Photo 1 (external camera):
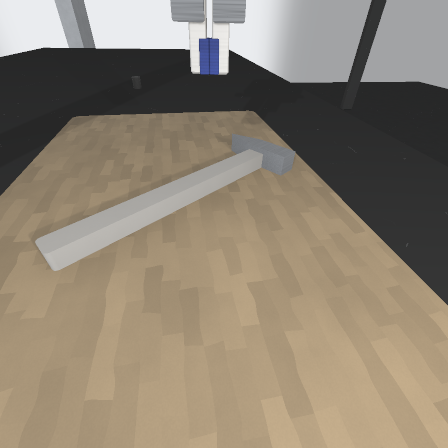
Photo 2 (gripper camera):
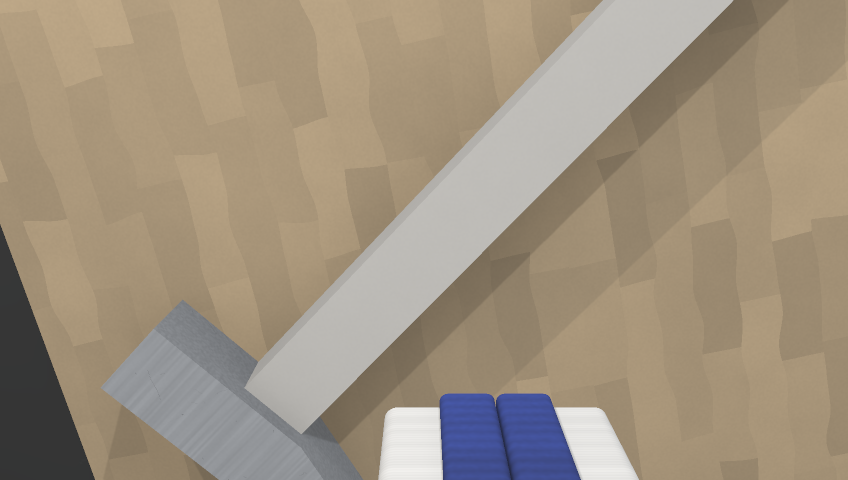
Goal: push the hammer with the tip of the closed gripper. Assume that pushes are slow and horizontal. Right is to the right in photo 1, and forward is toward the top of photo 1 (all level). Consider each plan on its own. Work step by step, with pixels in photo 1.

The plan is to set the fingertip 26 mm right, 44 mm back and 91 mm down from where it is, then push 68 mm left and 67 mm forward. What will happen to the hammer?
Center of mass: [253, 158]
Path: [237, 195] to [175, 162]
Looking along the push, its line passes 69 mm left of the center of mass.
Pushing on the left turns it clockwise.
Answer: It slides, and turns clockwise by about 40° (seen from above).

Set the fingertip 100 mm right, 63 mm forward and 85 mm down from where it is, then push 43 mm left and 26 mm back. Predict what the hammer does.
Center of mass: [253, 158]
Path: [293, 145] to [261, 153]
The line of the push goes through the center of mass.
That leaves almost no lever to turn it.
Answer: It slides along with almost no turn.
